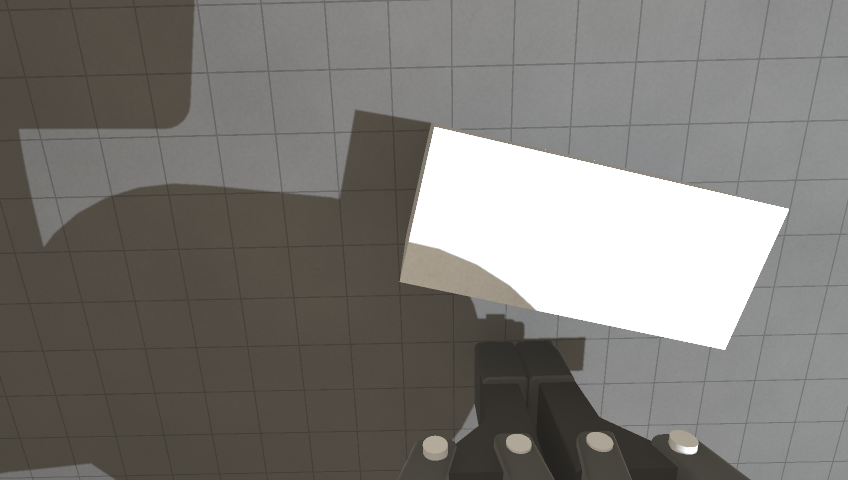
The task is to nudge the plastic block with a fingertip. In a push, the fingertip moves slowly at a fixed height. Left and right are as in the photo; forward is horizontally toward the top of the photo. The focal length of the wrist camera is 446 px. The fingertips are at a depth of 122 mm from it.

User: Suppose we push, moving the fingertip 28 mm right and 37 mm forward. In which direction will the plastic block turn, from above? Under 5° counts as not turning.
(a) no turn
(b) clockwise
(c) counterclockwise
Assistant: c
